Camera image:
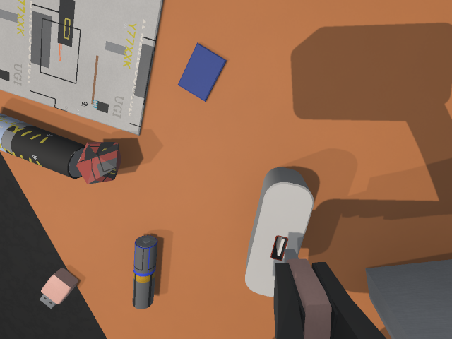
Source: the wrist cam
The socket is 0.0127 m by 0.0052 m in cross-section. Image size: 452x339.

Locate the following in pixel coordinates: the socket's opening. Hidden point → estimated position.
(279, 248)

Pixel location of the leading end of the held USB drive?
(289, 260)

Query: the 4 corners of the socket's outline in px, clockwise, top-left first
(276, 235), (287, 238), (281, 260), (271, 257)

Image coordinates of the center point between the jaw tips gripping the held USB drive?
(298, 283)

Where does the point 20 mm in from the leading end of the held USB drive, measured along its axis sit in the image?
(302, 291)

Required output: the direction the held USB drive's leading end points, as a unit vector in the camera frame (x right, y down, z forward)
[0.02, -0.20, 0.98]

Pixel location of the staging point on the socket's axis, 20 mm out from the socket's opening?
(282, 276)

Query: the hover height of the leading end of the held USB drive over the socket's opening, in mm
6 mm

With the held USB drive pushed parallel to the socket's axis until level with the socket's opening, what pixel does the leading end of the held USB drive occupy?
(287, 252)

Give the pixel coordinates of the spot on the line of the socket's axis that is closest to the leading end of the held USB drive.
(280, 256)

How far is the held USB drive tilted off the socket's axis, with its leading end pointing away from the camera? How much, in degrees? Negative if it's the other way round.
+2.2

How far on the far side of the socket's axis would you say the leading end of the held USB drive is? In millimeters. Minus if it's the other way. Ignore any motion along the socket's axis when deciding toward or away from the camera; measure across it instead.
+3

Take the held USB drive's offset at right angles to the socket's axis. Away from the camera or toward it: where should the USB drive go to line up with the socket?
Toward it

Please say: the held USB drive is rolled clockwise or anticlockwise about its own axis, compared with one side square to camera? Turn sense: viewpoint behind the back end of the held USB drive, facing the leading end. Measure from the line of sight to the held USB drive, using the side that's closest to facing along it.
clockwise

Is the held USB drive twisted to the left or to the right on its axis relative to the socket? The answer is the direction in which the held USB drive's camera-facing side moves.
left

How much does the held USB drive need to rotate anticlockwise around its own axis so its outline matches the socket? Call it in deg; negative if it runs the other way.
-12.7

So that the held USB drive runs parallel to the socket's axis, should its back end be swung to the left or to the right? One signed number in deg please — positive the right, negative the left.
-8.6

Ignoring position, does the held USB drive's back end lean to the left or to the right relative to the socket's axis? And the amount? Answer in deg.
right, 8.6 degrees
